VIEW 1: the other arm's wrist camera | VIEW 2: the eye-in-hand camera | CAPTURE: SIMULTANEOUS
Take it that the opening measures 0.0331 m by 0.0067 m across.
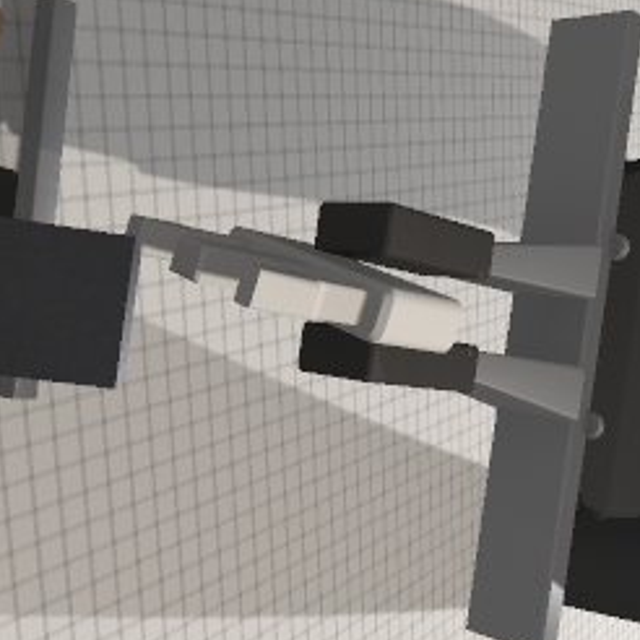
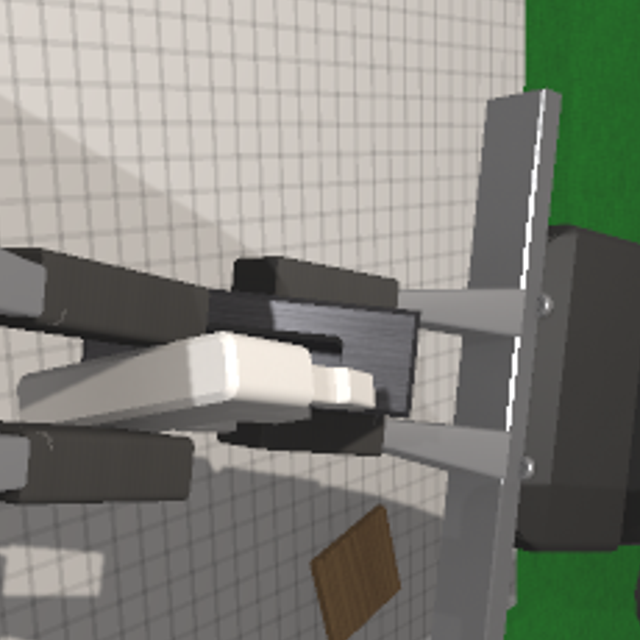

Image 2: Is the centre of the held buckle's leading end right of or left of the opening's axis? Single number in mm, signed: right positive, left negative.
9.0
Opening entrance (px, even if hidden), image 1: [113, 310]
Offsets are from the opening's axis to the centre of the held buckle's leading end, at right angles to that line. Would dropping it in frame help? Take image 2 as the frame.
No
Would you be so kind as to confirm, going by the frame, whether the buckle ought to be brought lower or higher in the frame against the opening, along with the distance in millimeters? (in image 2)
Higher, 9.1 mm
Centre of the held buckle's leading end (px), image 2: [293, 404]
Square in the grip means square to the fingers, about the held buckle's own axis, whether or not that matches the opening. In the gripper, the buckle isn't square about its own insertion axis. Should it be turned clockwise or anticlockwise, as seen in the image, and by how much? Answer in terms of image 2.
clockwise, 13°
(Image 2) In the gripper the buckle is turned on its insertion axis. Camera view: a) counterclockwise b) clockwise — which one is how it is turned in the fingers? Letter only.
a
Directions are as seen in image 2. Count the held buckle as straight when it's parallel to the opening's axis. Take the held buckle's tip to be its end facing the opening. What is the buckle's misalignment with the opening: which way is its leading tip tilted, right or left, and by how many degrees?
Right, 32 degrees
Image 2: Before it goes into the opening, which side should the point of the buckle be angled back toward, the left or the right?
It should be angled back toward the left.
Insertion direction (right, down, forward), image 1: [-0.97, -0.13, -0.20]
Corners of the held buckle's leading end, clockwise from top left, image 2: [217, 401], [372, 373], [375, 408], [220, 433]
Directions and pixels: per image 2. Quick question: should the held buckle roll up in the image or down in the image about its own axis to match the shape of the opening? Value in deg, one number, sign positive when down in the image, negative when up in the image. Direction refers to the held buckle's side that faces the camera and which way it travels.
13
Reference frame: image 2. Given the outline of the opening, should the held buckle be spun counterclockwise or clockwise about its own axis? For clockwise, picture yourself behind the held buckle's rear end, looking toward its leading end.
Clockwise
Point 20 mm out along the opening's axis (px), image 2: [226, 340]
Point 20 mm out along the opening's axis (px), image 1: [252, 329]
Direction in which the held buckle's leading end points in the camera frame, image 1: [-0.72, -0.10, -0.69]
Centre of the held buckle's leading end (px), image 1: [185, 257]
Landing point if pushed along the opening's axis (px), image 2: [295, 404]
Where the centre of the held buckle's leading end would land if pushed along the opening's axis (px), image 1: [127, 249]
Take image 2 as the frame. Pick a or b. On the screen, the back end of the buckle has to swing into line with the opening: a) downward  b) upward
a
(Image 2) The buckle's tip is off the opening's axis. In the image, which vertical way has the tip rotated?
Down
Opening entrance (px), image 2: [238, 346]
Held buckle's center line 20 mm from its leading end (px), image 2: [212, 395]
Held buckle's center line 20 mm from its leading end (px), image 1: [289, 278]
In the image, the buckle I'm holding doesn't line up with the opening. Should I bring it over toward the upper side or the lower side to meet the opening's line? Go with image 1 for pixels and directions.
lower
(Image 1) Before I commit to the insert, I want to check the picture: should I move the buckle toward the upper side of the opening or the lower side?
Move it toward the lower side in the picture.
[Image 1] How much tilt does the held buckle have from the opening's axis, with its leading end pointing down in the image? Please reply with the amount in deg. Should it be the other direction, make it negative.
-1
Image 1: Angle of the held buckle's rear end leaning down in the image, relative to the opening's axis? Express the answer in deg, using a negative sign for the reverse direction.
1
